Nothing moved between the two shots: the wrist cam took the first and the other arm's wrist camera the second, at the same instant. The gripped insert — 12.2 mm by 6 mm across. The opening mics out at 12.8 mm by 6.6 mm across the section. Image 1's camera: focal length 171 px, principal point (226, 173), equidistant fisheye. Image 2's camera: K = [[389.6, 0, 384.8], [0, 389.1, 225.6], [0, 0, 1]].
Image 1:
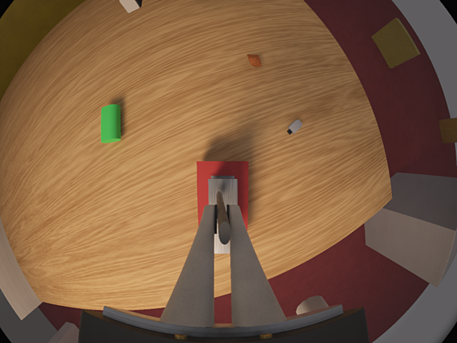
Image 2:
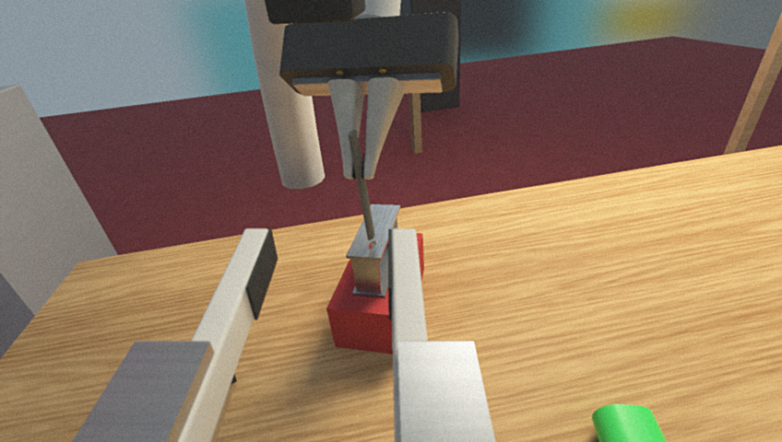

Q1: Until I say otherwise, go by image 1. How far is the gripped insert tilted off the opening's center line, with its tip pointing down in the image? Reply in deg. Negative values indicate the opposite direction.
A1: 1
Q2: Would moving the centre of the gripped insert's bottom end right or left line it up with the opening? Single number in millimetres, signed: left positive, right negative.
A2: 0
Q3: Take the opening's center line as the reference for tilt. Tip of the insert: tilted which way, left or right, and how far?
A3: 2° to the left
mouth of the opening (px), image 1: (219, 195)
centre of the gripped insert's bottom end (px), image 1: (219, 197)
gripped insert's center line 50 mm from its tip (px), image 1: (221, 210)
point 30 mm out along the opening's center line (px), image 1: (218, 201)
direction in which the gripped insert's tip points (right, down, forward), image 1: [-0.07, -0.05, 1.00]
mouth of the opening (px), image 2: (372, 244)
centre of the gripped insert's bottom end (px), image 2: (371, 236)
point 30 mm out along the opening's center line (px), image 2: (368, 215)
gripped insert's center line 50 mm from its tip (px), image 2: (361, 184)
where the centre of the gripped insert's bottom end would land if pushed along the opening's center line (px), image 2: (372, 244)
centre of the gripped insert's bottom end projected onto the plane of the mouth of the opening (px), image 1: (219, 195)
